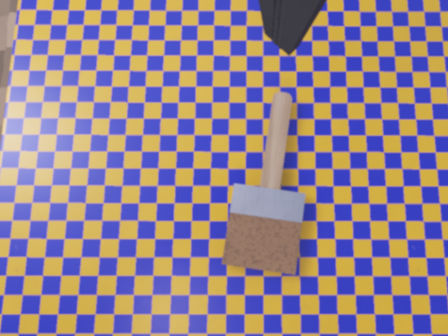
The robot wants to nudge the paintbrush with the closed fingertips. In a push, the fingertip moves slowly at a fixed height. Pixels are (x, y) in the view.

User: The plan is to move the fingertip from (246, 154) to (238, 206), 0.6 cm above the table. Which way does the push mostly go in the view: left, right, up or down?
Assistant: down

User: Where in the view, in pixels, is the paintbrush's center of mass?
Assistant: (268, 199)

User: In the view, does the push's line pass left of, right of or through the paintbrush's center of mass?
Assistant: Left of it

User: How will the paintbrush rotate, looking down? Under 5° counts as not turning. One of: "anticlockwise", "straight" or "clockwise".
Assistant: anticlockwise
